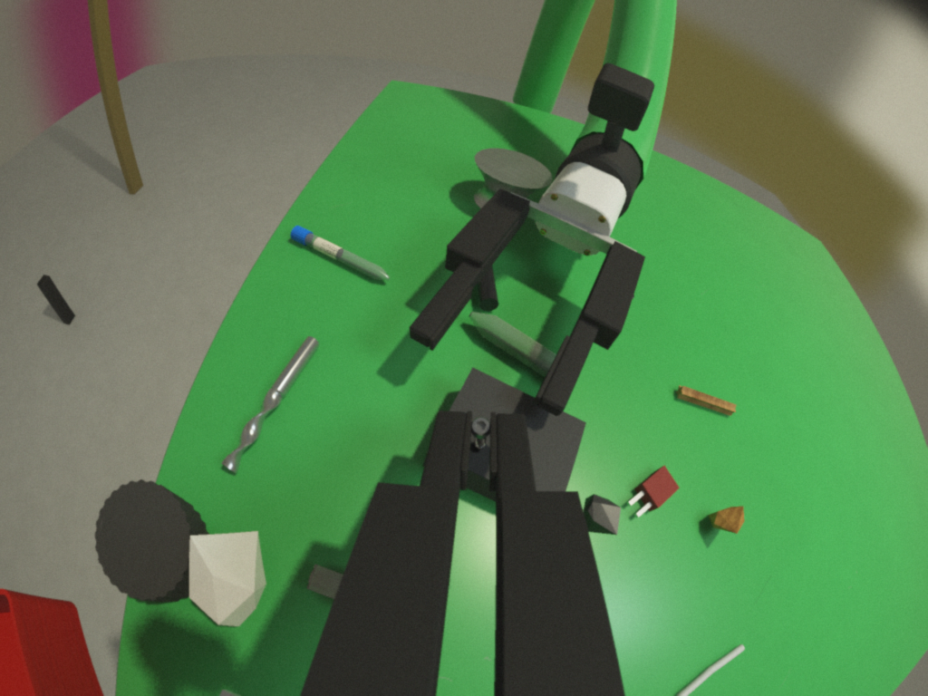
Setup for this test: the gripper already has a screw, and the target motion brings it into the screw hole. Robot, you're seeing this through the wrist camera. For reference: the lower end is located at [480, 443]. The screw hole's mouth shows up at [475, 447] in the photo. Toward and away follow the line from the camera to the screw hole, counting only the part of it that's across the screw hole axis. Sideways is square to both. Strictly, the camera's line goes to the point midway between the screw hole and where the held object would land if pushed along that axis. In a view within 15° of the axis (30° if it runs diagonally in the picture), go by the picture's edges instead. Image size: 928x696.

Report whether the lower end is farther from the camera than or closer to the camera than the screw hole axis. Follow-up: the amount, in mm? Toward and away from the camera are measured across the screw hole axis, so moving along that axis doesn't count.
1 mm farther
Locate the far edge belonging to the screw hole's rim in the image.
[477, 443]
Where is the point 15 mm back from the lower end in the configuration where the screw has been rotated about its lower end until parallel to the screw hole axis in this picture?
[488, 429]
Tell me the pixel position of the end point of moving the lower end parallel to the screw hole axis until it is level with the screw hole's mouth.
[477, 447]
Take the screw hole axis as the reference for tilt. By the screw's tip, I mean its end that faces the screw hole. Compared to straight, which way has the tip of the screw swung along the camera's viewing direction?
Away from the camera
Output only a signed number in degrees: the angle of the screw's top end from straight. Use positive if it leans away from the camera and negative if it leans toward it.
-9.5
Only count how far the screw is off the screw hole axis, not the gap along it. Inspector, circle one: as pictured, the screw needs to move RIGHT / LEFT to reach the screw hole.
Left
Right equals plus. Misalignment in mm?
1 mm
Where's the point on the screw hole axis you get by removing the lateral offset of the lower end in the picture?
[477, 443]
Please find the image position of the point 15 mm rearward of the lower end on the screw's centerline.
[480, 431]
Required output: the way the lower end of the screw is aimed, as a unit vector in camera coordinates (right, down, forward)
[0.02, 0.54, 0.84]
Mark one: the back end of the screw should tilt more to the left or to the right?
right
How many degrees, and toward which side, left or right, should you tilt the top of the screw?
9.3 degrees, right
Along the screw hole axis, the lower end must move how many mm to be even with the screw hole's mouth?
5 mm
